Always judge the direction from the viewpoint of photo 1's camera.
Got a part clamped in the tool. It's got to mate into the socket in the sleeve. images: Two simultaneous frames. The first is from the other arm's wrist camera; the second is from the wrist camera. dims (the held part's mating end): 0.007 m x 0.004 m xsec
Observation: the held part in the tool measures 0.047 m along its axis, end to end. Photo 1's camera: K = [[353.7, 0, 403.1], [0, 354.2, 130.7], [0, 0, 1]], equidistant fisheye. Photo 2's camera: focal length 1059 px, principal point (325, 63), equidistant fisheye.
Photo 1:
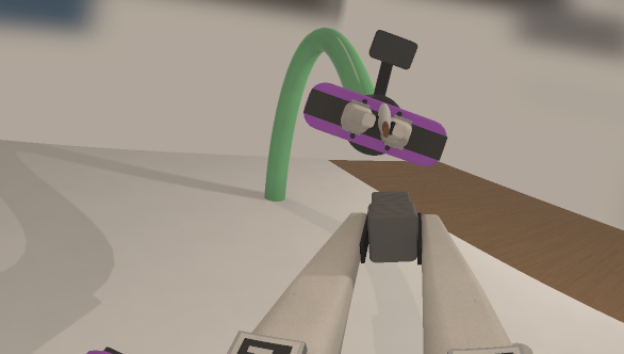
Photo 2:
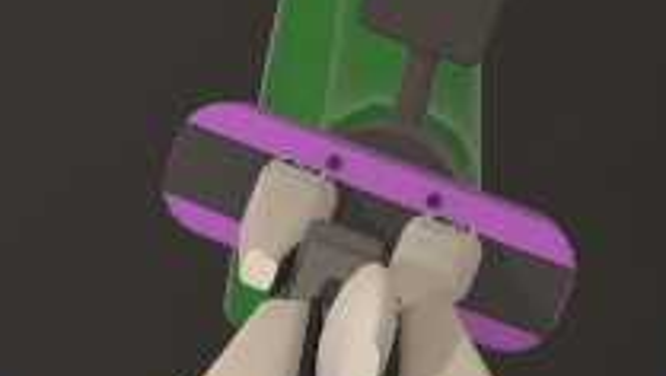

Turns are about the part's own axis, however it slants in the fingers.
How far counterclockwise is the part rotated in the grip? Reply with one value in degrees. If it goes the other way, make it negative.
20
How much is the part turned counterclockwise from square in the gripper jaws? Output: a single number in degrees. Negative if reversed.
20
